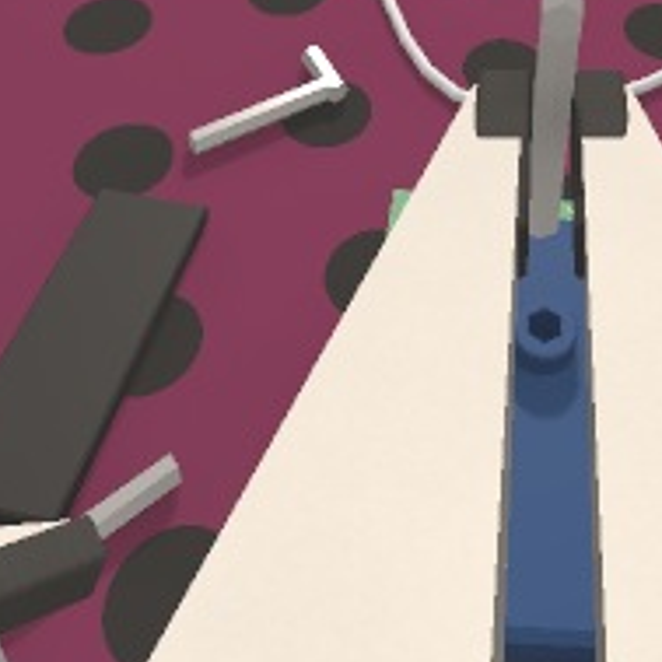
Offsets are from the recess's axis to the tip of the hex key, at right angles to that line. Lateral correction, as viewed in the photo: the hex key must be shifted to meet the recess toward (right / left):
Right
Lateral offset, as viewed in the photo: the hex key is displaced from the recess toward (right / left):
Left
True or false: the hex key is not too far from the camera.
True
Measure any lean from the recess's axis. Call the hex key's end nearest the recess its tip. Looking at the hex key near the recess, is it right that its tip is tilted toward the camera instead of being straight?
Yes
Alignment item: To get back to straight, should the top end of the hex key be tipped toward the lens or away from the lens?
The top end should be tipped 5° toward the lens.
